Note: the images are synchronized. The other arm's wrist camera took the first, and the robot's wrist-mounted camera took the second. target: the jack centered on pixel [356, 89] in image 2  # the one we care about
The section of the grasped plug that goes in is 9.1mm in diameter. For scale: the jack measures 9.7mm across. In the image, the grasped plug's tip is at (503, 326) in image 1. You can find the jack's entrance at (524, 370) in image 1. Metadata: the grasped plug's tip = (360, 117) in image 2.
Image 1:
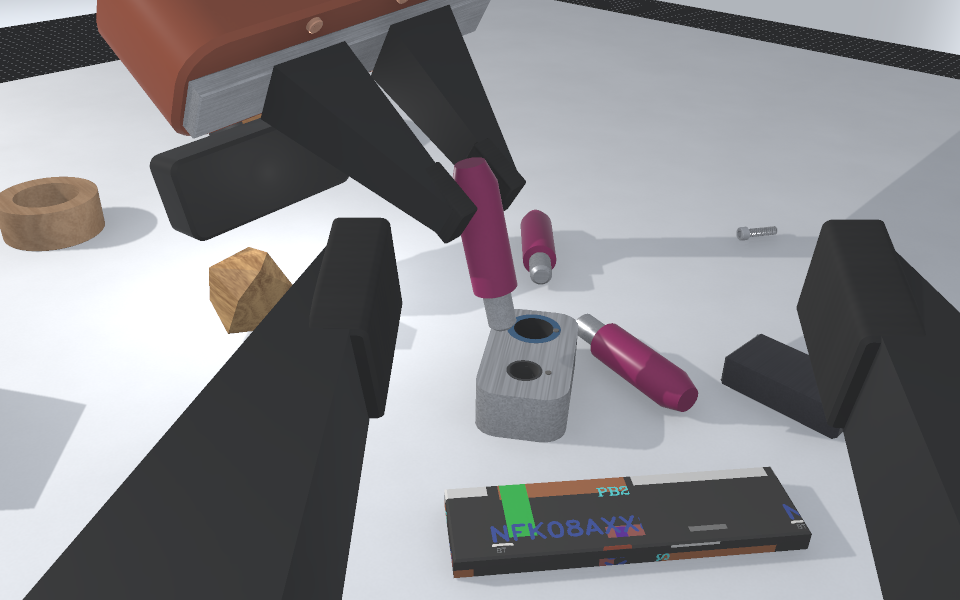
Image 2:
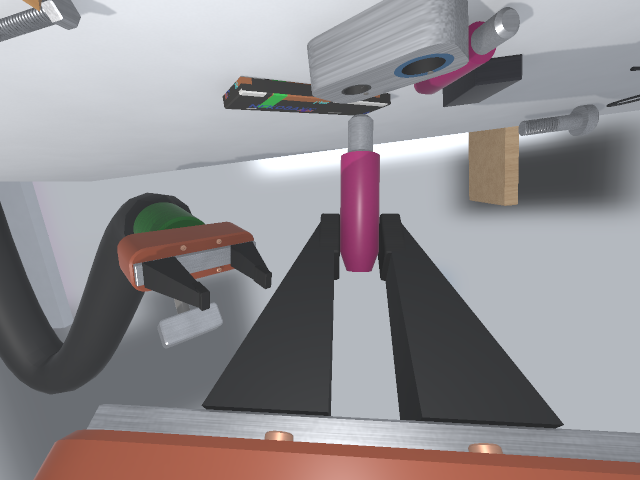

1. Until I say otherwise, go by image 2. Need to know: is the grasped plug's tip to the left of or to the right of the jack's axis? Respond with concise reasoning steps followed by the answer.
Leading end at (360, 117), jack at (356, 89)
Gap along the axis ≈ 12.3 mm
Pushed straight in, it lands at (357, 81)
Its miss has a component of 2.2 px right
Scale that way ≈ 2.75 px/mm
Offset = 2.2 / 2.75 = 0.8 mm
Answer: right

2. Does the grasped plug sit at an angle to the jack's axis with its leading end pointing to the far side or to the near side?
far side

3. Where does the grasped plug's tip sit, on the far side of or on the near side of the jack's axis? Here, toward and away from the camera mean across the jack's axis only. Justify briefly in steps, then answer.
Image 2: leading end at (360, 117), jack at (356, 89)
Image 1: leading end at (503, 326), jack at (524, 370)
Let g be the gap along the axis, d the offset away from image 2's camera, and s the offset to the right in image 2
s ≈ 0.8 mm
In image 2 it looks 9.1 mm out along the axis: 0.96 g + 0.27 d = 9.1
In image 1 it looks -7.6 mm across the axis (right is positive): 0.82 d + 0.57 s = -7.6
Solving: g = 12.2 mm, d = -9.8 mm
Answer: near side
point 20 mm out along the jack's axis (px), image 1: (527, 317)
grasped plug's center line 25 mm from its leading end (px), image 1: (488, 256)
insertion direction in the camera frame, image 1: [-0.02, 0.86, 0.50]
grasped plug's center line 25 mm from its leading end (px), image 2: (359, 187)
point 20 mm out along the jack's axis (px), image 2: (360, 143)
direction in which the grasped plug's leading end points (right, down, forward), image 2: [0.01, -1.00, -0.01]
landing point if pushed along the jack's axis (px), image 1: (501, 358)

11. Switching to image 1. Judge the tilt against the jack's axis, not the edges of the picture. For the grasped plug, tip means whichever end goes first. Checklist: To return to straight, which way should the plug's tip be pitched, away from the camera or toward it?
The tip should be pitched 2° away from the camera.

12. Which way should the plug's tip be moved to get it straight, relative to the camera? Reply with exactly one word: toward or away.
away
